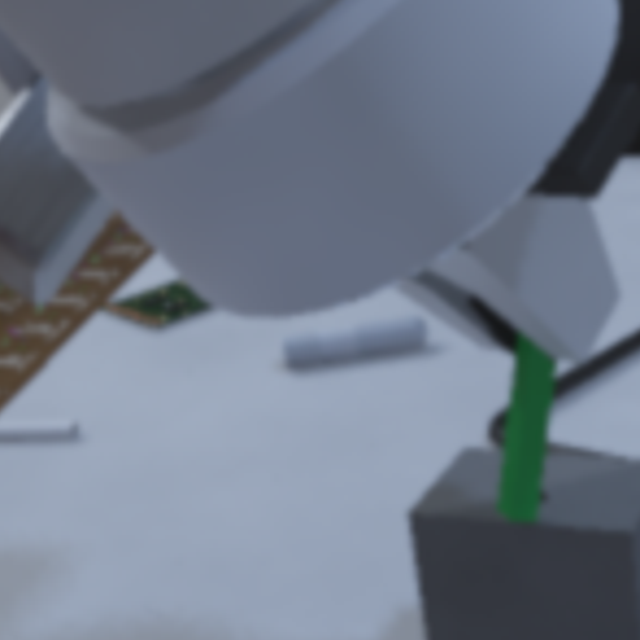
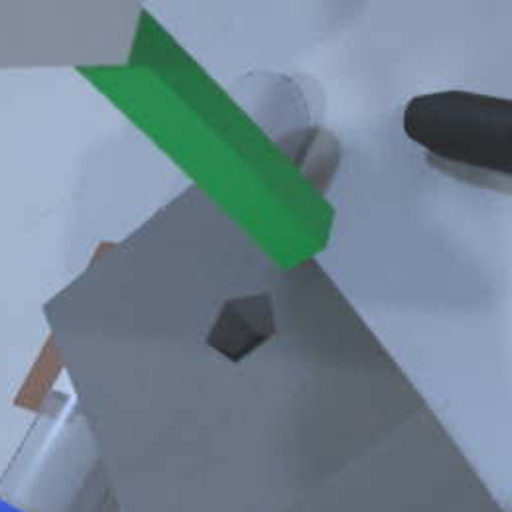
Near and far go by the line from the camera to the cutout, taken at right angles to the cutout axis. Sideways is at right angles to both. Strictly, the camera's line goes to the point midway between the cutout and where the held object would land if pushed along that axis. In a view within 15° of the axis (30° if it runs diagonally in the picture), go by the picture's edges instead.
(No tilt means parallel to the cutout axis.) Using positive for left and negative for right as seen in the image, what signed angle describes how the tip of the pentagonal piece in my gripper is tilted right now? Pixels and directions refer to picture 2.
-4°
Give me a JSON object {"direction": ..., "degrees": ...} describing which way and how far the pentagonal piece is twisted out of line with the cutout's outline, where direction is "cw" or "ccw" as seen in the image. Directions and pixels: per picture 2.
{"direction": "cw", "degrees": 22}
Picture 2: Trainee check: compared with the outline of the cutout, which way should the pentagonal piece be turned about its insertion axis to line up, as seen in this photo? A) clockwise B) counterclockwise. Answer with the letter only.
B
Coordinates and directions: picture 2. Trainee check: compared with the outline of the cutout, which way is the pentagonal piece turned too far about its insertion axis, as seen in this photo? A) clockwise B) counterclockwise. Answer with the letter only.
A
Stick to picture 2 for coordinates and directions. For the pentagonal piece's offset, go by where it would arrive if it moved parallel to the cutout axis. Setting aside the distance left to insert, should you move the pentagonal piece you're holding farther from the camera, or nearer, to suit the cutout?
Nearer
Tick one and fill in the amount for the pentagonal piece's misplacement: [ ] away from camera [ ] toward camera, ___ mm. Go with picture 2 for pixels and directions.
Away from camera, 1.6 mm
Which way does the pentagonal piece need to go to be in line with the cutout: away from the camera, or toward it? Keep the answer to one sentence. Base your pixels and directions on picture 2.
It needs to go toward the camera.
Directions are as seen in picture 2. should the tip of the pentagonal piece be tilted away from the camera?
yes
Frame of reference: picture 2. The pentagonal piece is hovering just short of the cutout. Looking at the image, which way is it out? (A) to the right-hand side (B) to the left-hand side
A
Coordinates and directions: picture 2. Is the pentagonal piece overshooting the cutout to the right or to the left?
right
